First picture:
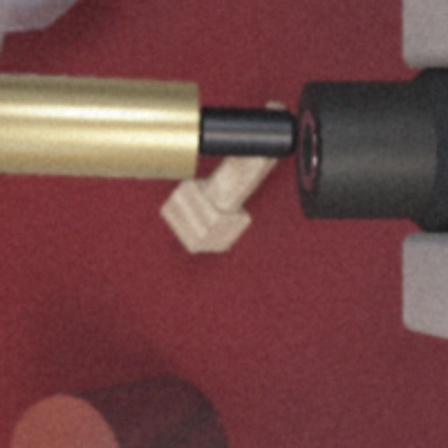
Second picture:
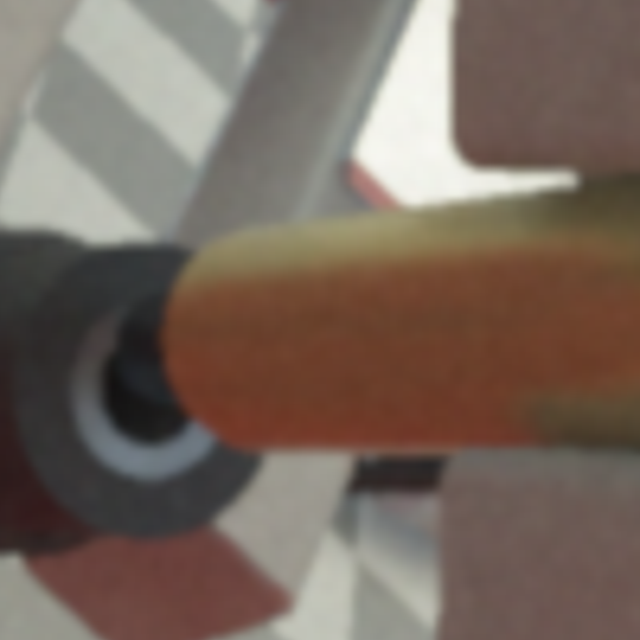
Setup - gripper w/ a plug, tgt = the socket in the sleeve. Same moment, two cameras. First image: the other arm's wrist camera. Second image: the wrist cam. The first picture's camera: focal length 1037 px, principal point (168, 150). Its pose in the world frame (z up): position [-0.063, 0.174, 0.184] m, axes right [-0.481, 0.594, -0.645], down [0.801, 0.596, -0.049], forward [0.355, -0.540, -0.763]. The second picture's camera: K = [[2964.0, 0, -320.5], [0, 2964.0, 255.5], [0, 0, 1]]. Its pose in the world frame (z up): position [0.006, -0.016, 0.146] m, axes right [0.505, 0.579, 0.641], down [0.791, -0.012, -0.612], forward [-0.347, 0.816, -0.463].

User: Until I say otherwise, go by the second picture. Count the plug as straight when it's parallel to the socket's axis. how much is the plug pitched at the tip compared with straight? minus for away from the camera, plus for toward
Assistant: -2°
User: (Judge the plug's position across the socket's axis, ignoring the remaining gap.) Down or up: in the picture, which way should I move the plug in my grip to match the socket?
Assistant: down
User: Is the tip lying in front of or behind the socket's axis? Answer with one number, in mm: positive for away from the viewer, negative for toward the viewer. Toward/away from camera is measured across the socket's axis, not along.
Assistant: 0
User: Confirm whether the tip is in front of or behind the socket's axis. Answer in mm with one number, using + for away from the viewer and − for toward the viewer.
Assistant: 0
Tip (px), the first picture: (294, 134)
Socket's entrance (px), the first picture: (307, 150)
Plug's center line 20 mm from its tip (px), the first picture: (111, 127)
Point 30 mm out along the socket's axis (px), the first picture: (34, 150)
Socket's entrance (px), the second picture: (149, 389)
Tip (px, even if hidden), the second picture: (156, 348)
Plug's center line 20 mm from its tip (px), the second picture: (367, 332)
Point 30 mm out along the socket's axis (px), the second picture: (507, 382)
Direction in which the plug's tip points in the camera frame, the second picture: [-0.31, 0.06, 0.95]
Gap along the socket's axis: 2 mm
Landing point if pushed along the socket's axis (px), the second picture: (140, 348)
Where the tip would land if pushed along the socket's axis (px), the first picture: (309, 134)
